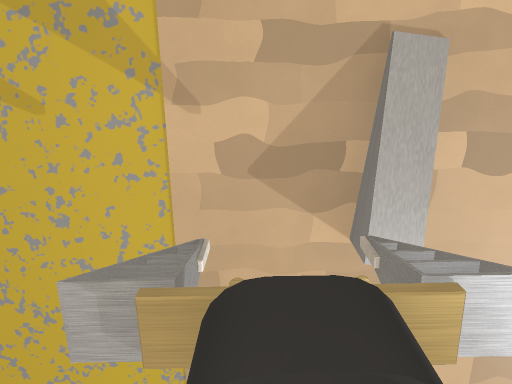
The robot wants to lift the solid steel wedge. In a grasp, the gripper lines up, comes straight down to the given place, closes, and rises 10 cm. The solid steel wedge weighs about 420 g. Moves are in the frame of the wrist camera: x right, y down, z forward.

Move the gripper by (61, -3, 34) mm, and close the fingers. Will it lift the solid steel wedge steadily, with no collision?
Yes
